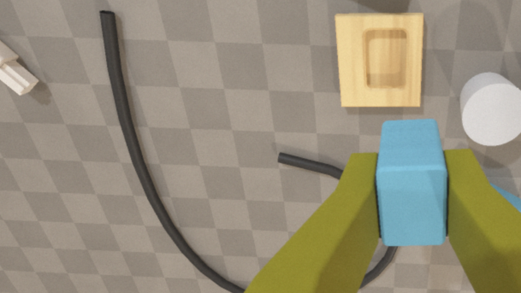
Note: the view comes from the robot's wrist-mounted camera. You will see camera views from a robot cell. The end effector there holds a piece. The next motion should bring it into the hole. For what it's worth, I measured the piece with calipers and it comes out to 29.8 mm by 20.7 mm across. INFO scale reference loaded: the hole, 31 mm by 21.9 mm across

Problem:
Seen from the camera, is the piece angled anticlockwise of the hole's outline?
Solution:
Yes
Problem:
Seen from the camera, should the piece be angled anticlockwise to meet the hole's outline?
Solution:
No
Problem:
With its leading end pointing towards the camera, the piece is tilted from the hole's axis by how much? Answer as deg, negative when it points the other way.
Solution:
-1
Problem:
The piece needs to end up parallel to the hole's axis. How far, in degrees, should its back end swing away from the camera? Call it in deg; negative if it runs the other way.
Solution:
1
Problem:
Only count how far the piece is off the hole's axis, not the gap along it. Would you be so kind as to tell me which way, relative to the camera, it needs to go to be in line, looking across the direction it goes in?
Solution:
Toward the camera
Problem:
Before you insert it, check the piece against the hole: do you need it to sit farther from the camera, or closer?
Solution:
Closer
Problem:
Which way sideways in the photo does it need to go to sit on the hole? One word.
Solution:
left
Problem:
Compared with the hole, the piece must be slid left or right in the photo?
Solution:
Left
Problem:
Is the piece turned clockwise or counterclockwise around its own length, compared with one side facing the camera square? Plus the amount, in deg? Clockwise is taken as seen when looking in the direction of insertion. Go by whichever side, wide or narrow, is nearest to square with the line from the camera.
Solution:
0 deg
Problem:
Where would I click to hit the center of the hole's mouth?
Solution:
(385, 60)
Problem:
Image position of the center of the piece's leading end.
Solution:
(410, 154)
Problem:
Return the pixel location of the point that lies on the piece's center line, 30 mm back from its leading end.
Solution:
(412, 195)
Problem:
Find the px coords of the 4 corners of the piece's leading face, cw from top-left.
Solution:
(384, 122), (434, 120), (434, 184), (388, 185)
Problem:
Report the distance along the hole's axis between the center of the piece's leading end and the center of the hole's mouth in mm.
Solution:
Hard to tell from nearly end-on: about 72 to 95 mm. A look from the side would settle it.
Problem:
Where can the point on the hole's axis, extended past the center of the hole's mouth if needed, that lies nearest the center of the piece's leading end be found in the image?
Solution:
(379, 114)
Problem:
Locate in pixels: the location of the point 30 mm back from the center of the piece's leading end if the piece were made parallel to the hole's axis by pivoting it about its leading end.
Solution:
(412, 197)
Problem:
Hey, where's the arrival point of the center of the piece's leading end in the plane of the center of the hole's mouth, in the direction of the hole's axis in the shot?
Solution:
(407, 91)
